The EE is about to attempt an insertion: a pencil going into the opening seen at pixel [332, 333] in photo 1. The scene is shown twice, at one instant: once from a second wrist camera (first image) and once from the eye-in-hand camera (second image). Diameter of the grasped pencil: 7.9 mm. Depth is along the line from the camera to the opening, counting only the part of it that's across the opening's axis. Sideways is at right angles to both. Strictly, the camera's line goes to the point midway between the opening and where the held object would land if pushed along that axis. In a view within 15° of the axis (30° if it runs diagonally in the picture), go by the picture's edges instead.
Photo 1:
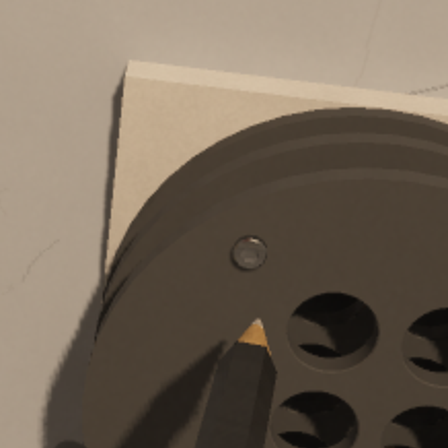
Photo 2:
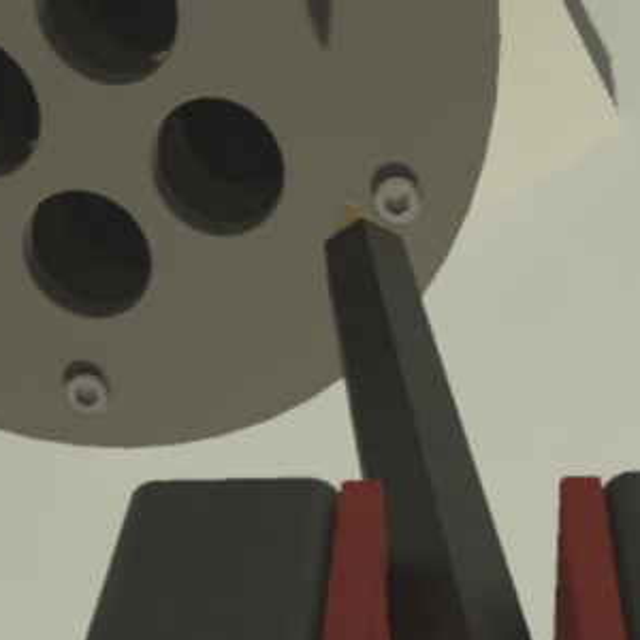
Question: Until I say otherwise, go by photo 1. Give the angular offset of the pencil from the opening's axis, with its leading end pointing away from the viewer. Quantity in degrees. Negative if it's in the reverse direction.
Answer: +7

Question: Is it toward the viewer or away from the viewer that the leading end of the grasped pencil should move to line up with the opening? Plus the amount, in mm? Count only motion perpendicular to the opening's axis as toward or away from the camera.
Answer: 10.4 mm away

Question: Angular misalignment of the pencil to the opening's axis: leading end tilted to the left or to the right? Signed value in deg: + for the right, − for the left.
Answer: +5

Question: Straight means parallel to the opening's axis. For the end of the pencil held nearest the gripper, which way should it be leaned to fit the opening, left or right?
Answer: right
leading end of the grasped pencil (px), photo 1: (258, 321)
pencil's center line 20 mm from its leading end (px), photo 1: (244, 383)
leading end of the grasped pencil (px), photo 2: (350, 204)
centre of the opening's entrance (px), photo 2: (217, 168)
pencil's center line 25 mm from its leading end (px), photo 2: (375, 304)
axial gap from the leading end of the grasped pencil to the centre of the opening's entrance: 12.8 mm
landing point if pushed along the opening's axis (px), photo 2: (358, 167)
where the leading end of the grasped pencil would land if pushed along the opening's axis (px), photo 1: (257, 279)

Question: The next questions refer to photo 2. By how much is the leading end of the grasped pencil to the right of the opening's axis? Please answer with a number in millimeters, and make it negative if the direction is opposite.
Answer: +13.7

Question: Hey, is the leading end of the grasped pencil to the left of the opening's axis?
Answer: no
